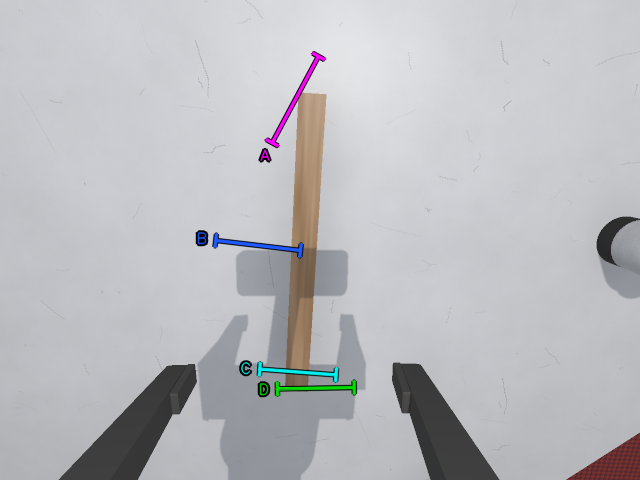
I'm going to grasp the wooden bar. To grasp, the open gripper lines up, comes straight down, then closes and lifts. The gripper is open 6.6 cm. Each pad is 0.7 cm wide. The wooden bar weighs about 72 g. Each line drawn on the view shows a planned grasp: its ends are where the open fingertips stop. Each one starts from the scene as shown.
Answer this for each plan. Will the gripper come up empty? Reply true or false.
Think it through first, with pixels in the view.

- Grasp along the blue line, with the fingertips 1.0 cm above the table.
Open fingertips: [215, 240] and [300, 250]
Way in: a finger hits the wooden bar at [302, 253].
Answer: true

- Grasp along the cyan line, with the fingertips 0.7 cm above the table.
Open fingertips: [259, 369] and [336, 374]
Way in: clear.
The fingers overlap it by 2.2 cm from their tips.
Width at the pads: 1.8 cm
Once gripped, the pads press on it head-on.
Weight: about 72 g
Center of mass: [304, 252], 11.1 cm horizontally from the middle of where it's gripped
The pads can hold that.
Answer: false
